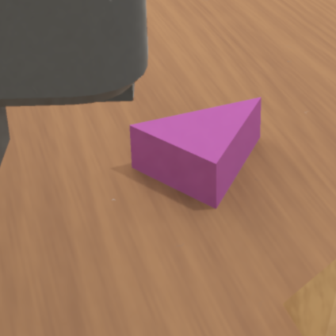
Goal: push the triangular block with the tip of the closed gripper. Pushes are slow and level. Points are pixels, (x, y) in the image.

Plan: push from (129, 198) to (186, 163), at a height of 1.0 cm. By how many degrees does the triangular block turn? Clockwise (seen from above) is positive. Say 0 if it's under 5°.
0
